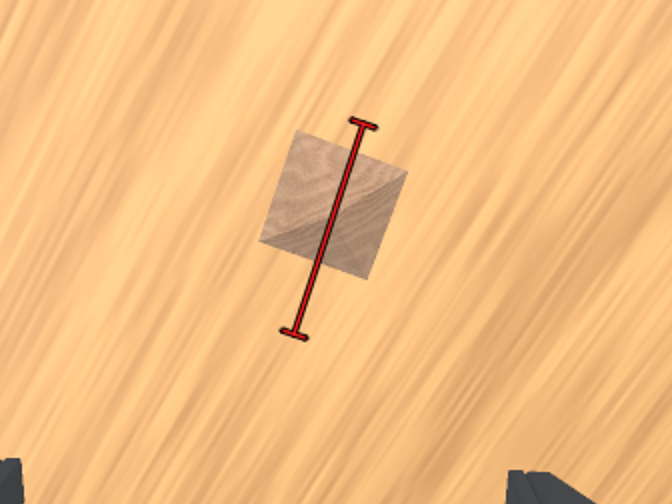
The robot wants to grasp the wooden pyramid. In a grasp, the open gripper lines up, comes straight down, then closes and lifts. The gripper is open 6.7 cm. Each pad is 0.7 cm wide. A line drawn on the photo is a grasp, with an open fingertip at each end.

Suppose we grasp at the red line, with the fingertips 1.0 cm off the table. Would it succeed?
No
